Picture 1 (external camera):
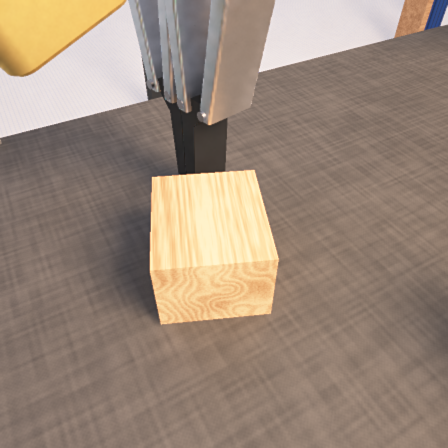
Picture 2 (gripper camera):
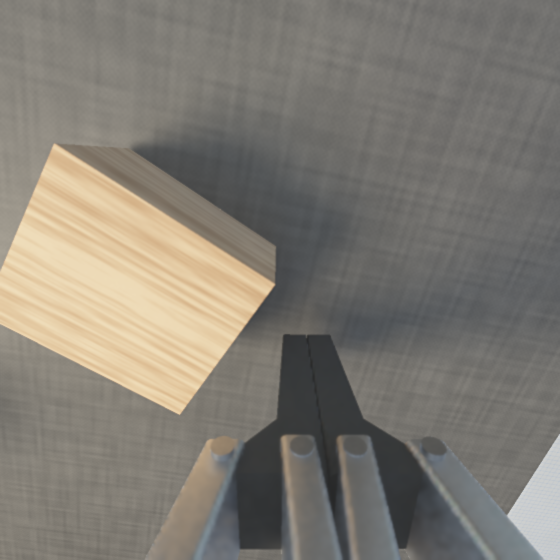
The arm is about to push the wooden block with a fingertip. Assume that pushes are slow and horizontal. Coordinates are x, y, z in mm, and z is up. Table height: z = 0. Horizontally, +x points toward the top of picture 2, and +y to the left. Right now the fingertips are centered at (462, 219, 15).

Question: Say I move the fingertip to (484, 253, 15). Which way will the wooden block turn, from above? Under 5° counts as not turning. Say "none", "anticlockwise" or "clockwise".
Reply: none

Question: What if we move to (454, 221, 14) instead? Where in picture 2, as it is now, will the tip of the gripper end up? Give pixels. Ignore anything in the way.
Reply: (300, 378)

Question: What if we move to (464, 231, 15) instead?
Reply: (273, 358)

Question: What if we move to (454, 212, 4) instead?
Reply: (323, 362)

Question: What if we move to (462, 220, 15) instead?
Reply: (305, 362)

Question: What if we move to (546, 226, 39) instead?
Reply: (295, 54)
